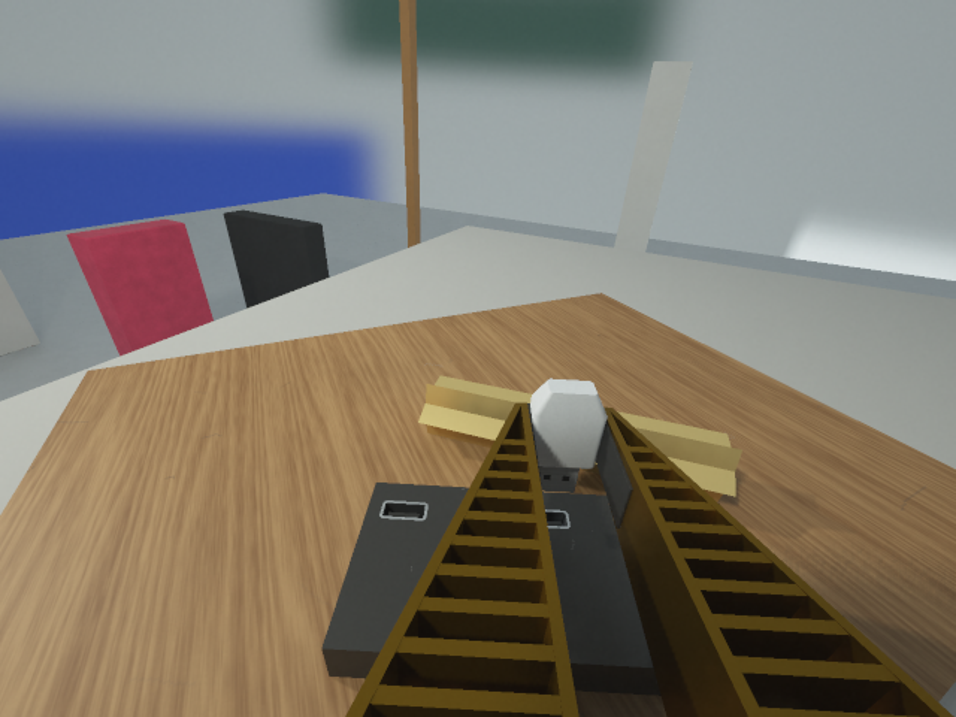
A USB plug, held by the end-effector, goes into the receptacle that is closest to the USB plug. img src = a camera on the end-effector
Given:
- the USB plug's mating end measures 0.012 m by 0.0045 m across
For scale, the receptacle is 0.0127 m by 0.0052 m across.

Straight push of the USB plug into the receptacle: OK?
Yes. It's lined up and straight, so push it straight in.
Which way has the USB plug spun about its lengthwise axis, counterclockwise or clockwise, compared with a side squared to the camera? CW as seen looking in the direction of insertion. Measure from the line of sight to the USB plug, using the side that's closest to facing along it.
counterclockwise
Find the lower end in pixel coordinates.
(552,486)
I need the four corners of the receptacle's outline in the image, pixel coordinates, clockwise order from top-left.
(525,510), (565,512), (568,526), (526,524)
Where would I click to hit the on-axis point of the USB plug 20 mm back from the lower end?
(562,433)
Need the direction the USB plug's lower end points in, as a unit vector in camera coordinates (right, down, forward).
[-0.05, 0.87, 0.49]
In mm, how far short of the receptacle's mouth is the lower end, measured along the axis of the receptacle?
14.0 mm
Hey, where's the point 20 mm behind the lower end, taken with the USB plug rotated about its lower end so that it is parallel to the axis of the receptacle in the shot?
(562,433)
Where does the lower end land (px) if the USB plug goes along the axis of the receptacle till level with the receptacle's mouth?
(546,518)
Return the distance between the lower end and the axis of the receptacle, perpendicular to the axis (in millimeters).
0.0
